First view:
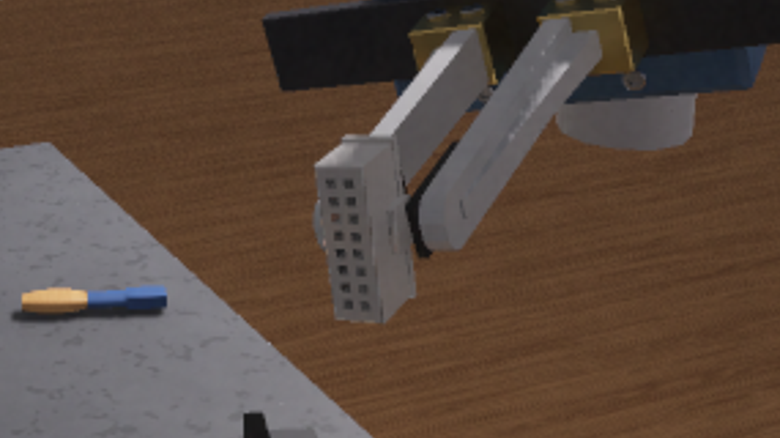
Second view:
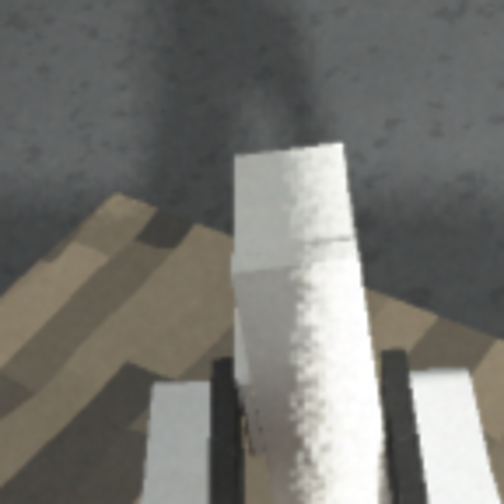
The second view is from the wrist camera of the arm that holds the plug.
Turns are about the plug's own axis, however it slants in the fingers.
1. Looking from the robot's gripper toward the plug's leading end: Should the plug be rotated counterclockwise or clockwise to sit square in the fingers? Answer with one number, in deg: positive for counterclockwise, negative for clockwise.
-4

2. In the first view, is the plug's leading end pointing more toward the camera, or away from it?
Toward

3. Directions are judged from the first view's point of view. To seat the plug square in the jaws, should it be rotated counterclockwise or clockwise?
Counterclockwise
